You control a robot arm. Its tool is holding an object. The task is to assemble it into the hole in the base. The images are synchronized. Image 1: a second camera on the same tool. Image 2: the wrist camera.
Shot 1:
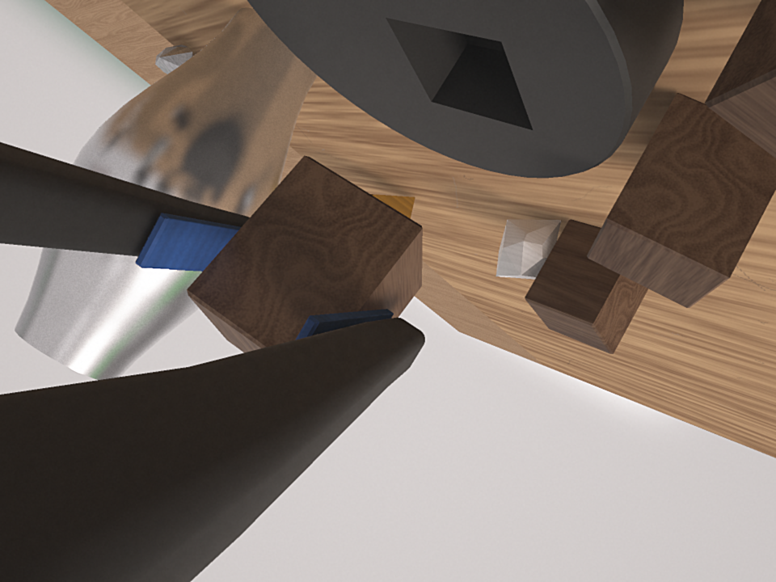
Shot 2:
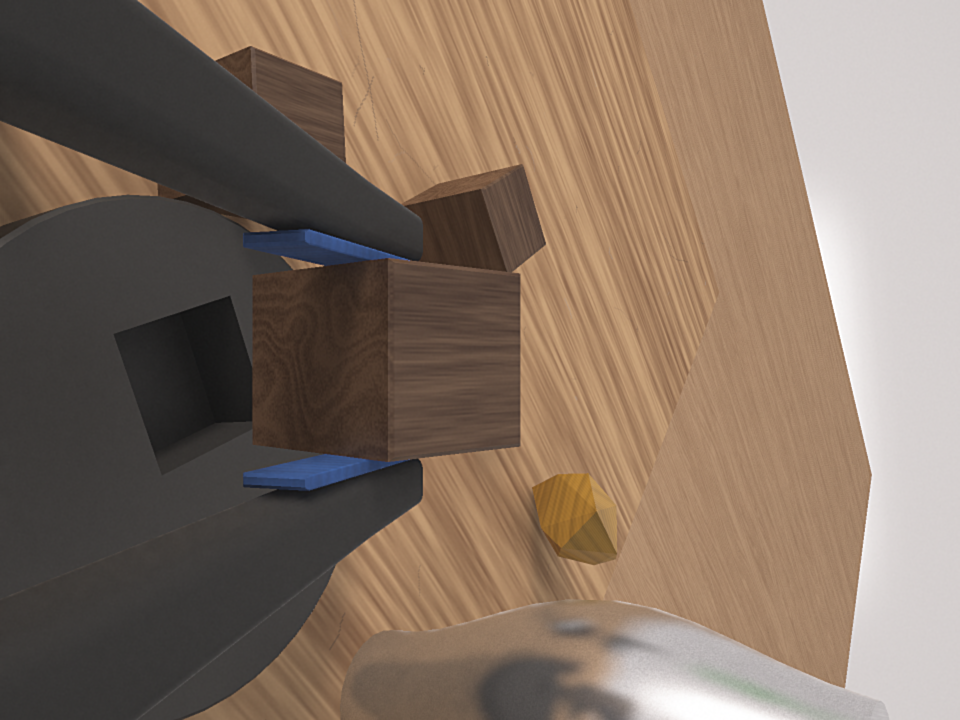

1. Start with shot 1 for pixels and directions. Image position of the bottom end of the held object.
(368, 222)
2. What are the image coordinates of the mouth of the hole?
(461, 75)
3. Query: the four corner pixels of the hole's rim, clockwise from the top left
(385, 17), (501, 41), (533, 130), (431, 101)
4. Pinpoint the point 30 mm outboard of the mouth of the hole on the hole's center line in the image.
(399, 175)
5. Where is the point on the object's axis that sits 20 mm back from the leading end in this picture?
(314, 290)
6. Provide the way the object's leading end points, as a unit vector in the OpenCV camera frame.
[0.58, -0.76, 0.28]
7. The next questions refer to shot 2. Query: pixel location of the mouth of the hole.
(197, 381)
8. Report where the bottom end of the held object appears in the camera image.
(319, 359)
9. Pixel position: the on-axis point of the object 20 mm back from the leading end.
(387, 359)
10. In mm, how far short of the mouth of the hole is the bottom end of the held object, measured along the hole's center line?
45.0 mm
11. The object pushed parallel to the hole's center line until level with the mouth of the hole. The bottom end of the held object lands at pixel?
(175, 373)
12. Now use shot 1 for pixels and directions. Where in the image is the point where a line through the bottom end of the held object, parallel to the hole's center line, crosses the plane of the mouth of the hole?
(467, 65)
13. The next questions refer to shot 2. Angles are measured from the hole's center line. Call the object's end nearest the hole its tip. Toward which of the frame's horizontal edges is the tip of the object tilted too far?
Toward the top edge
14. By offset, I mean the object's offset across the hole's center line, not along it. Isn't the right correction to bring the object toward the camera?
No
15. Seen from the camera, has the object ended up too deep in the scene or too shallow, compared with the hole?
Too shallow
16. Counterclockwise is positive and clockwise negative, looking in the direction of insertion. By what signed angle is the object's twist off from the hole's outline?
-18°
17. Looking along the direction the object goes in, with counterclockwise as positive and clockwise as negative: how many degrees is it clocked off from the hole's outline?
-18°
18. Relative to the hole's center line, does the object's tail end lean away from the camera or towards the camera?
Towards
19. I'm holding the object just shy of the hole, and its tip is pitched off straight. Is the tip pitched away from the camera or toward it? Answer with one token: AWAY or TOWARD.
AWAY
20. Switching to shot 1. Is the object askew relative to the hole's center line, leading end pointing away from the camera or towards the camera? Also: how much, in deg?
7° away
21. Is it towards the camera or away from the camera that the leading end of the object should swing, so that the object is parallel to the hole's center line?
Towards
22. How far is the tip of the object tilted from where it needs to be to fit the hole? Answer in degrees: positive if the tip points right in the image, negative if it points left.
+6°
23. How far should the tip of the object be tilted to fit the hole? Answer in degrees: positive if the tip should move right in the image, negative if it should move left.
-6°
